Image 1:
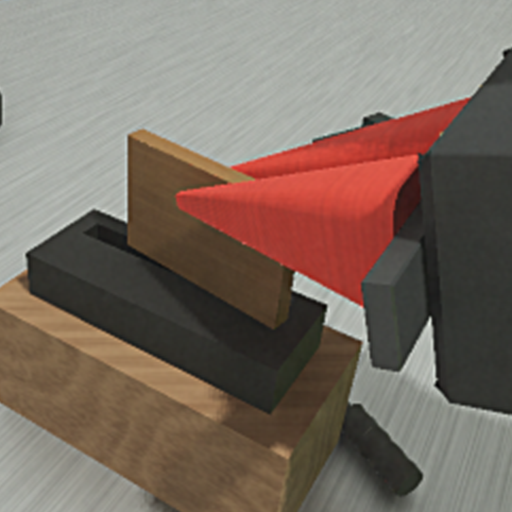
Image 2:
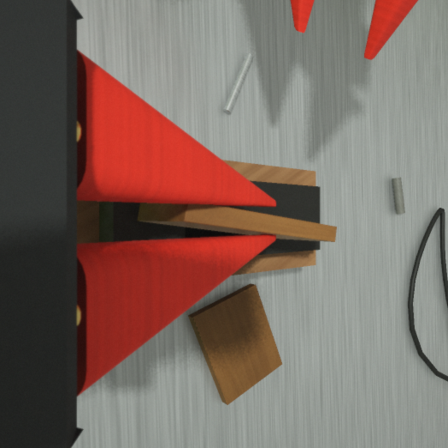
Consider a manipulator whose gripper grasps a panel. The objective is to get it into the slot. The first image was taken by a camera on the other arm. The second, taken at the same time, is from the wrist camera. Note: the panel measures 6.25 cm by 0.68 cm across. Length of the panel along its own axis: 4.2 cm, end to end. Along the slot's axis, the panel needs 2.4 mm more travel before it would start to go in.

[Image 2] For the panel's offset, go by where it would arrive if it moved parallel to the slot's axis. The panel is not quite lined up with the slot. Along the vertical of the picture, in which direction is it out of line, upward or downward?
Upward
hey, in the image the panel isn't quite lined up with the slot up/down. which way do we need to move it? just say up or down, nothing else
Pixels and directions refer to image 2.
down
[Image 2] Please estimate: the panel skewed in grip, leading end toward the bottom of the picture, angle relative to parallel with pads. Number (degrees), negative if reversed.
0
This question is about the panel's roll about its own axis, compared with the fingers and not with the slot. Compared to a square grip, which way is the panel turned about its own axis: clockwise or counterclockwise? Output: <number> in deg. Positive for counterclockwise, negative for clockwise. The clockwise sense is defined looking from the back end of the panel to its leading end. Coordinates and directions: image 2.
-9
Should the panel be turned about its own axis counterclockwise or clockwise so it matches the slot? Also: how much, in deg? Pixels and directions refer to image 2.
Counterclockwise, 9°
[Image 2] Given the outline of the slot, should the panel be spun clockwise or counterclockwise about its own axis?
Counterclockwise
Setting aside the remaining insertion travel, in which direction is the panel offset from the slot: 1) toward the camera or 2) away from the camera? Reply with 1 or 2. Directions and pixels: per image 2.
1
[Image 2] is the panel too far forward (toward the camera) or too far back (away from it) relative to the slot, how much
too far forward, 18.6 mm
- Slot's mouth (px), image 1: x=162, y=259
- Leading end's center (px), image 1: x=202, y=279
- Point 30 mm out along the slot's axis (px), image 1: x=165, y=182
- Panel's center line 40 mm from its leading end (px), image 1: x=210, y=171
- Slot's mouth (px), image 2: x=255, y=232
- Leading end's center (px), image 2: x=220, y=223
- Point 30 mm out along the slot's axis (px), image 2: x=293, y=233
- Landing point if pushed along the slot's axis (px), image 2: x=217, y=223
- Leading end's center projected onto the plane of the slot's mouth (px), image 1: x=201, y=285
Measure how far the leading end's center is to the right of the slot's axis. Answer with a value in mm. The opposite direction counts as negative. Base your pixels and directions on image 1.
13.4
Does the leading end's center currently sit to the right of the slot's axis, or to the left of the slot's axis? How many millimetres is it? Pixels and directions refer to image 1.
Right, 13.4 mm
